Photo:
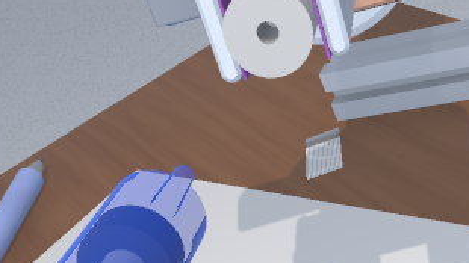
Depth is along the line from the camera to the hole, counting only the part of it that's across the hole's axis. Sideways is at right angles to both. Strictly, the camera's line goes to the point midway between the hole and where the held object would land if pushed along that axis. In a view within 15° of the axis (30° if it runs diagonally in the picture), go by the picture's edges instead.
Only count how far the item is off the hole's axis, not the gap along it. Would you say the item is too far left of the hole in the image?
Yes

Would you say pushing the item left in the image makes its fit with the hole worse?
Yes

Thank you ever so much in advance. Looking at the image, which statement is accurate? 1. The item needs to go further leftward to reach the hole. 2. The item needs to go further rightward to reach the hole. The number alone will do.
2

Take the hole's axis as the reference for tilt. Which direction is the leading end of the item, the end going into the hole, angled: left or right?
right

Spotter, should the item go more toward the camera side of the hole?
Yes

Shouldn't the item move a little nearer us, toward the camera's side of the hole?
Yes
